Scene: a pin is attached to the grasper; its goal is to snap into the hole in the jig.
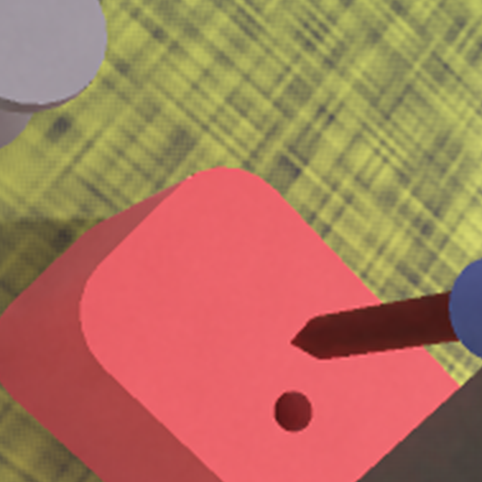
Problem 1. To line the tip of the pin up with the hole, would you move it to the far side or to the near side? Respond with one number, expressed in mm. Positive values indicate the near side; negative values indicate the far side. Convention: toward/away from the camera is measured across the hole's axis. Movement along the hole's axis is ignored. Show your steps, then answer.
Tip at (294, 342), hole at (293, 411)
Gap along the axis ≈ 23.8 mm
Pushed straight in, it lands at (202, 368)
Its miss has a component of 77.3 px to the near side
Scale that way ≈ 7.97 px/mm
Offset = 77.3 / 7.97 = 9.7 mm
Answer: -9.7
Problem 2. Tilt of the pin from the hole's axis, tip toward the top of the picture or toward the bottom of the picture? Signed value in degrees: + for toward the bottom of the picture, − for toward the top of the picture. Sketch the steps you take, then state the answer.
Tip at (294, 342)
30 mm back along its center line: (437, 318)
If it were straight, that would be at (440, 300)
The difference has a component of 17.0 px toward the bottom of the picture
At about 10.97 px/mm, that's 17.0 / 10.97 = 1.5 mm
Its rear end leans asin(1.5 / 30) = 3° that way, so its tip points toward the top of the picture
Answer: -3
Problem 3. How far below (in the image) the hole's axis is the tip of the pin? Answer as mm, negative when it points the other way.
-7.5
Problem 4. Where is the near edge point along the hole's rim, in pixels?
(274, 416)
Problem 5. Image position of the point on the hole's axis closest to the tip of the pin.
(390, 390)
